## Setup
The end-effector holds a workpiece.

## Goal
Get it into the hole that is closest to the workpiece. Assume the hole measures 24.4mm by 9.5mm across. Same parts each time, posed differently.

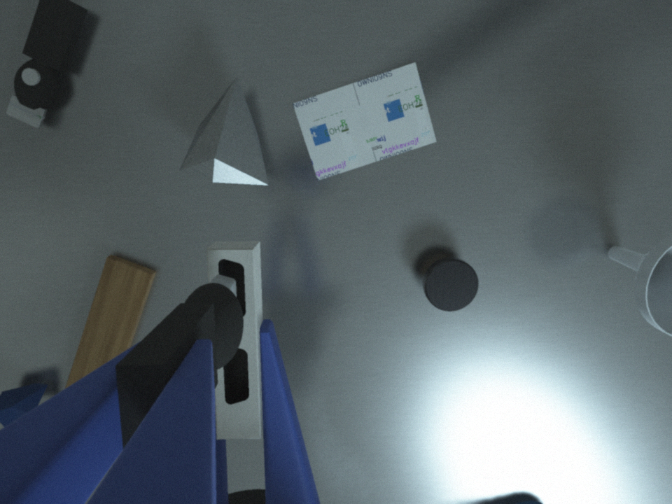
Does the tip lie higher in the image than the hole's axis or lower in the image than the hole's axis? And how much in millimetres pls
2 mm lower

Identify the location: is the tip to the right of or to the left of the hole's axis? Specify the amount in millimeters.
0 mm

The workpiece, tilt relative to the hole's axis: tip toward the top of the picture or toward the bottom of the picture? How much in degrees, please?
0°

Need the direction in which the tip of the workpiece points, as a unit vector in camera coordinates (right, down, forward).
[-0.02, -0.18, 0.98]

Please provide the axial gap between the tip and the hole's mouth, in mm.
9

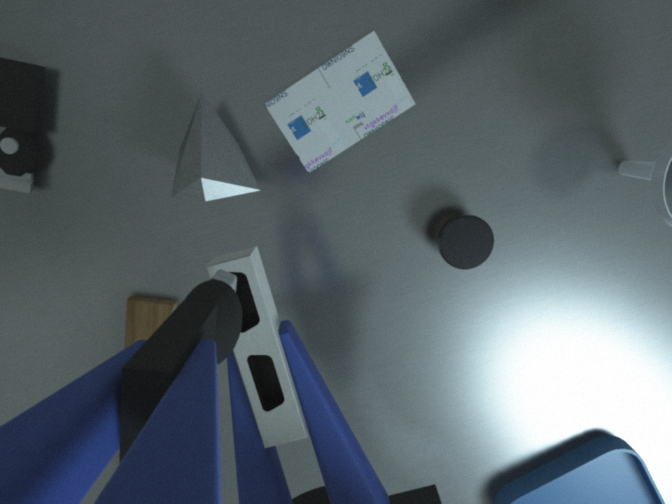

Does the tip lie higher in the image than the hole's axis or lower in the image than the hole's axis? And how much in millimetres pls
3 mm higher

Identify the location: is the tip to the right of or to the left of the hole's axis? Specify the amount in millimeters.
4 mm left

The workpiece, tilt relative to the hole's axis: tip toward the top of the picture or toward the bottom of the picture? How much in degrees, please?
1° up

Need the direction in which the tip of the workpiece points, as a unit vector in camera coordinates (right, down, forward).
[-0.02, -0.21, 0.98]

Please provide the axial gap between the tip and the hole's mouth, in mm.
8

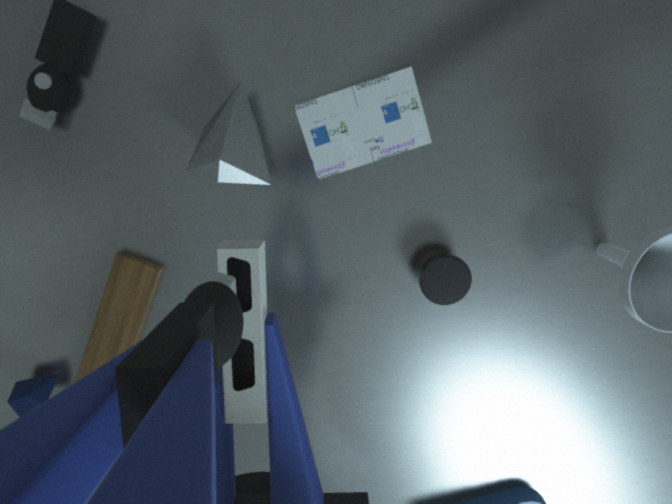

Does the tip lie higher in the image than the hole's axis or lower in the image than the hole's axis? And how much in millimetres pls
1 mm higher

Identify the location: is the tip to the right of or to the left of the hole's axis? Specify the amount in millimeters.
0 mm

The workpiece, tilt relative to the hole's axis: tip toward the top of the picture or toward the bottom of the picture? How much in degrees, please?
0°

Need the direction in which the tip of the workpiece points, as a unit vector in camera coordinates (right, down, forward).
[-0.02, -0.19, 0.98]

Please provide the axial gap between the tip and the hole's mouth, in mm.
24

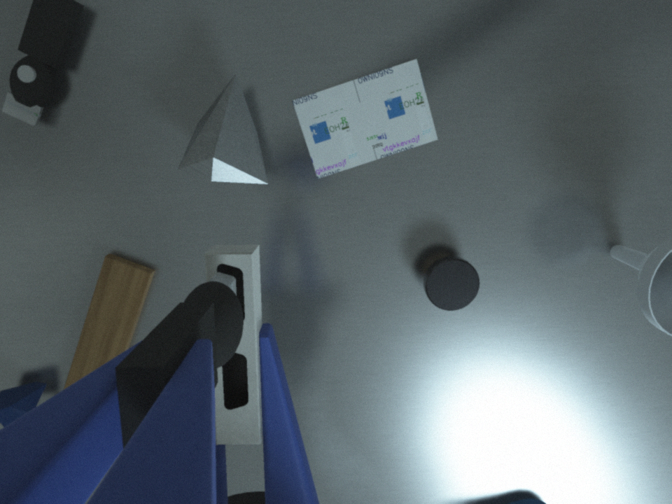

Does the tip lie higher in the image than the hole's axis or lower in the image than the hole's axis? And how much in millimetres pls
0 mm

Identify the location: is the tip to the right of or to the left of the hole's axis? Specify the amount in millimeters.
0 mm

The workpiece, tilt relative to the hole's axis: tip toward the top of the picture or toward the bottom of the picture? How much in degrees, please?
0°

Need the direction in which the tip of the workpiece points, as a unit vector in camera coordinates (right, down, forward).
[-0.02, -0.19, 0.98]

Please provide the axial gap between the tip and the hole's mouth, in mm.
6
